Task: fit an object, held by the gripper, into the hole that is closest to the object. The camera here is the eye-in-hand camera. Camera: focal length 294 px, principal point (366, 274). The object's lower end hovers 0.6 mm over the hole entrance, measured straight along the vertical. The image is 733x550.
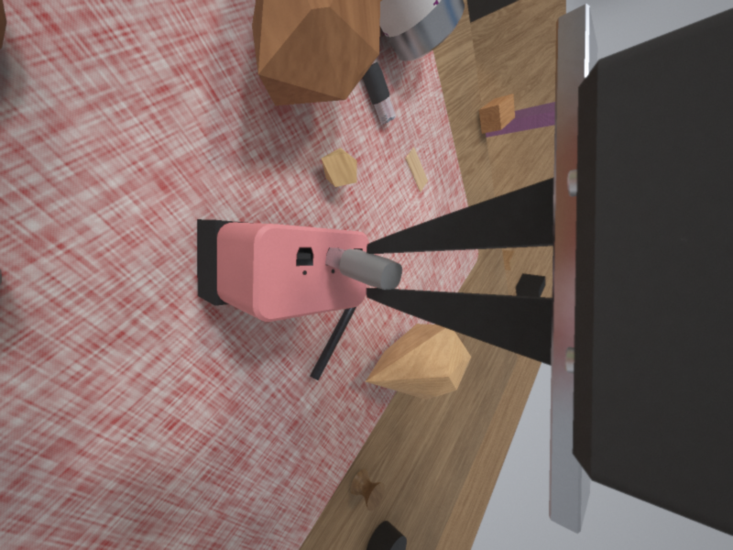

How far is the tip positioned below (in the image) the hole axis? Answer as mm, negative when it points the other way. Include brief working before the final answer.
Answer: Tip at (333, 255), hole at (333, 256)
Gap along the axis ≈ 0.6 mm
Pushed straight in, it lands at (332, 255)
Its miss has a component of 0.5 px up in the image
Scale that way ≈ 2.23 px/mm
Offset = 0.5 / 2.23 = 0.2 mm
=> -0.2

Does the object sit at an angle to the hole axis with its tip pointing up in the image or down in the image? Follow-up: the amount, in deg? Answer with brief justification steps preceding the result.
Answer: Tip at (333, 255)
30 mm back along its center line: (382, 273)
If it were straight, that would be at (384, 263)
The difference has a component of 10.0 px down in the image
At about 2.65 px/mm, that's 10.0 / 2.65 = 3.8 mm
Its tail end leans asin(3.8 / 30) = 7° that way, so its tip points up in the image
=> Up, 7°

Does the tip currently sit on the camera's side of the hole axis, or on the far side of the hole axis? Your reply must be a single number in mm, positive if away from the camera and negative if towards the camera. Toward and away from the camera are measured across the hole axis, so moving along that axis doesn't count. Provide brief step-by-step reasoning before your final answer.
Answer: Tip at (333, 255), hole at (333, 256)
Gap along the axis ≈ 0.6 mm
Pushed straight in, it lands at (332, 255)
Its miss has a component of 1.4 px towards the camera
Scale that way ≈ 1.72 px/mm
Offset = 1.4 / 1.72 = 0.8 mm
=> -0.8
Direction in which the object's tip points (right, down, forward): [-0.70, -0.26, 0.66]
